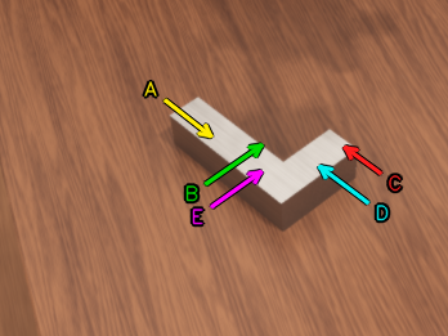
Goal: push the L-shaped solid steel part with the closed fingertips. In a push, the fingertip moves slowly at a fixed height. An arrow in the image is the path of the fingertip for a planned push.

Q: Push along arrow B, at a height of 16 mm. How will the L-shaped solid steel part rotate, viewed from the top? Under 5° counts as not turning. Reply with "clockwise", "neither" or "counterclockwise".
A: clockwise
